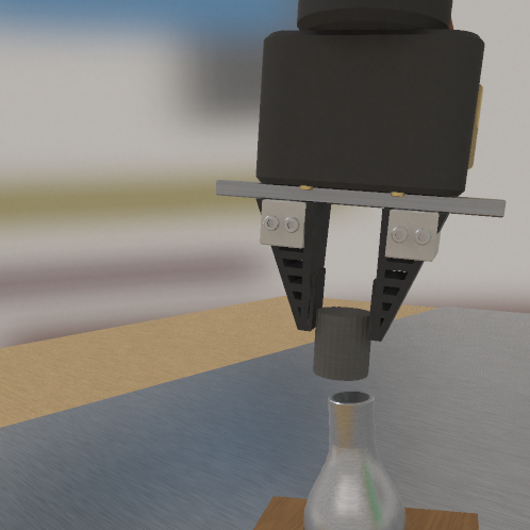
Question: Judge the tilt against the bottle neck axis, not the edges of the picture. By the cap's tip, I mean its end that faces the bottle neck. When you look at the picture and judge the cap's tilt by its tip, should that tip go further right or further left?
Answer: The tip should go further right.
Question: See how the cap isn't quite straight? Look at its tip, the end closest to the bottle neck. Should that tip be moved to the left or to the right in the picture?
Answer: Right
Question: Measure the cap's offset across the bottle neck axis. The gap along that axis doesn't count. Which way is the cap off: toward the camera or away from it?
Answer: Away from the camera, 8 mm.
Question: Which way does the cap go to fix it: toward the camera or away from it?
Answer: Toward the camera, 8 mm.
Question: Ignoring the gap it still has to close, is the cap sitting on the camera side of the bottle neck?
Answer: No
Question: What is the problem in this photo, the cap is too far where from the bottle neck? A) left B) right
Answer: A
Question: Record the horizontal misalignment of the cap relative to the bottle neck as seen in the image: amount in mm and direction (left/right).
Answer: 4 mm left
